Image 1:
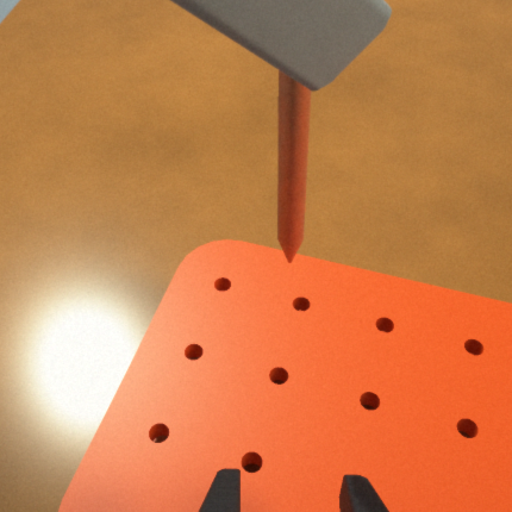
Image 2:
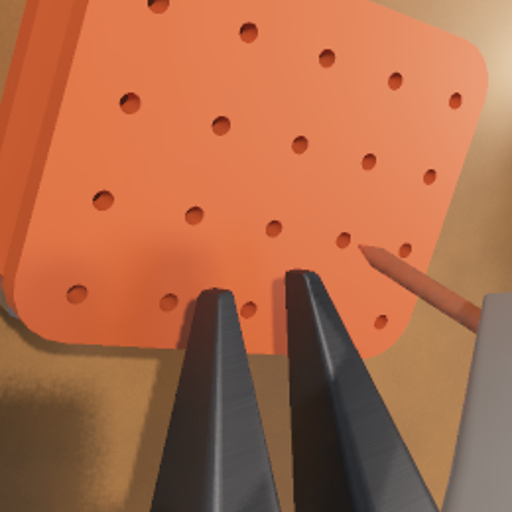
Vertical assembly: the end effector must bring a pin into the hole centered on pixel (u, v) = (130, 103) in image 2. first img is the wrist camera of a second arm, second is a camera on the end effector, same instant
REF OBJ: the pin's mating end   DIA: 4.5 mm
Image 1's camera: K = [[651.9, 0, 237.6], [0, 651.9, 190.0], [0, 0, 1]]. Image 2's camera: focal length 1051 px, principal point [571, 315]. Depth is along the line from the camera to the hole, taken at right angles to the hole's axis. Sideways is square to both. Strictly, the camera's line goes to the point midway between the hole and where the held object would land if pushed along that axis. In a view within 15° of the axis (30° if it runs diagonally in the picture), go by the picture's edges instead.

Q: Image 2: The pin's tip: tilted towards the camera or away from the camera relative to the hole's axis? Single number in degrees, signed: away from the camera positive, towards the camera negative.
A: 0
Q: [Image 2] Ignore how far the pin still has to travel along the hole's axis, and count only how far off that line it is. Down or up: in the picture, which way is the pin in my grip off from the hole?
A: down
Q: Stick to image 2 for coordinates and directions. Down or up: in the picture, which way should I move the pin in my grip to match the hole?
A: up
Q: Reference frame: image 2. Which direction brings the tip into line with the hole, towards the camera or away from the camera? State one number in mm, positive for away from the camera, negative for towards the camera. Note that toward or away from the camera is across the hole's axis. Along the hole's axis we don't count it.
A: -27.9
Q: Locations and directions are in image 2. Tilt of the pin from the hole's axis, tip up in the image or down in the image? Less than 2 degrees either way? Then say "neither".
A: neither
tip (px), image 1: [289, 261]
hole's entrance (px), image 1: [193, 351]
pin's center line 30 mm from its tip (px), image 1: [293, 133]
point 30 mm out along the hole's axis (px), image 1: [184, 279]
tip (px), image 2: [359, 245]
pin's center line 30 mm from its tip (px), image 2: [447, 301]
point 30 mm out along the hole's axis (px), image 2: [197, 142]
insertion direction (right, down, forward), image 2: [-0.70, -0.38, 0.60]
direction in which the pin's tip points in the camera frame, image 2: [-0.69, -0.40, 0.60]
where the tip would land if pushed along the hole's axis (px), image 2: [222, 165]
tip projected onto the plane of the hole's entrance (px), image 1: [282, 413]
